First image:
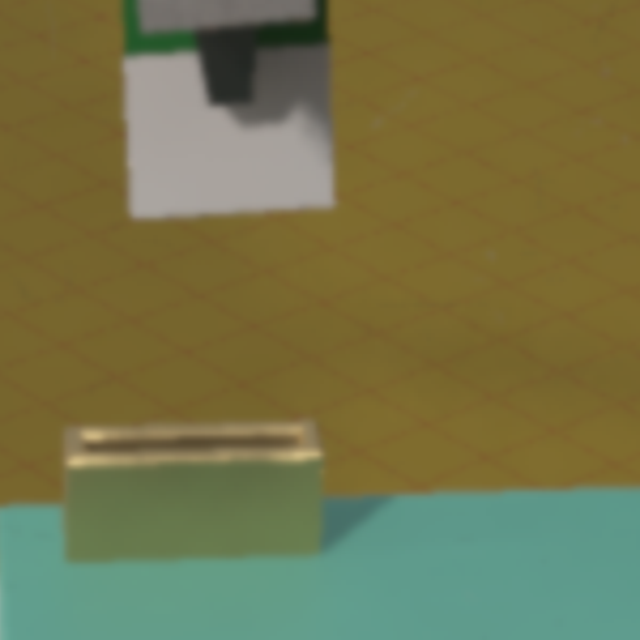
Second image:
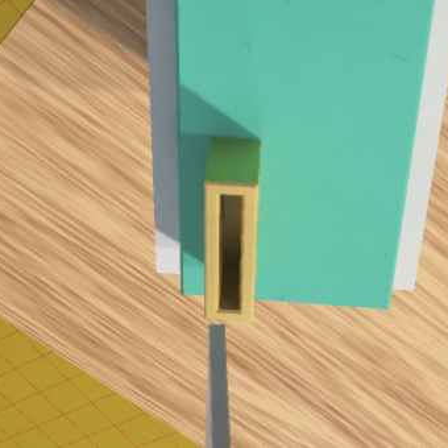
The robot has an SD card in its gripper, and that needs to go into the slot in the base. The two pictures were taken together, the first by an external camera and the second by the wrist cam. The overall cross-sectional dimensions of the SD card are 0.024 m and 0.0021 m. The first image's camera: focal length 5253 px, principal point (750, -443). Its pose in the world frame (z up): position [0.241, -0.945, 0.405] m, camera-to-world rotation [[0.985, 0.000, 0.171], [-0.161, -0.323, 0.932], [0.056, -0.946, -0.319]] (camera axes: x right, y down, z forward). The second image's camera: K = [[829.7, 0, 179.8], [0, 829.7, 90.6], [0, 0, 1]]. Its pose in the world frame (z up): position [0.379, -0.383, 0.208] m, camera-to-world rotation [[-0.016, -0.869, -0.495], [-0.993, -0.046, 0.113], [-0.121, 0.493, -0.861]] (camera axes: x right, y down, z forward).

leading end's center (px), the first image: (232, 208)
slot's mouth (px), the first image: (193, 440)
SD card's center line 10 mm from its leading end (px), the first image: (230, 137)
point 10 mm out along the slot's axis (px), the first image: (195, 365)
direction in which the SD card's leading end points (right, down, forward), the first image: [-0.01, 0.90, 0.43]
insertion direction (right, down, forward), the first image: [-0.06, 0.95, 0.32]
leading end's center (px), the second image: (214, 382)
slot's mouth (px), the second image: (229, 256)
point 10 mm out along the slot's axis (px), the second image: (225, 297)
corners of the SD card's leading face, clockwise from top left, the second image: (208, 323), (224, 323), (219, 435), (205, 435)
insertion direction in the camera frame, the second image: [0.12, -0.49, 0.86]
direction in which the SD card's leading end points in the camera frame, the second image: [0.01, -0.55, 0.84]
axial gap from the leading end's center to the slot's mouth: 31 mm
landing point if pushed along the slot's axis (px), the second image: (229, 238)
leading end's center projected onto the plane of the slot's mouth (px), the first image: (226, 439)
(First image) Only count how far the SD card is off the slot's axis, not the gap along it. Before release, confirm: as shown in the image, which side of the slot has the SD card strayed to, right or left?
Right
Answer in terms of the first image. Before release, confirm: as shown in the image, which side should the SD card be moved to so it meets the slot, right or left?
Left
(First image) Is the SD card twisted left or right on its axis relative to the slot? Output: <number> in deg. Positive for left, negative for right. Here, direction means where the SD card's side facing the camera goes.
1
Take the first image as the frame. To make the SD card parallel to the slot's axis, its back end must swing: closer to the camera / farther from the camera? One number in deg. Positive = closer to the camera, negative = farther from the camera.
-7
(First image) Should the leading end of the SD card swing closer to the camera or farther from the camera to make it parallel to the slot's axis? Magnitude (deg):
7 degrees closer
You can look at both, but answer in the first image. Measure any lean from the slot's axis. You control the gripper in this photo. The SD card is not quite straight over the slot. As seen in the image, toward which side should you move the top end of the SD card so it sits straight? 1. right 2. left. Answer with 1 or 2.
1
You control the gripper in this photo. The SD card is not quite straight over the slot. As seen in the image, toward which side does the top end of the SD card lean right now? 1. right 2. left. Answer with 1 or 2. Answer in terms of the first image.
2
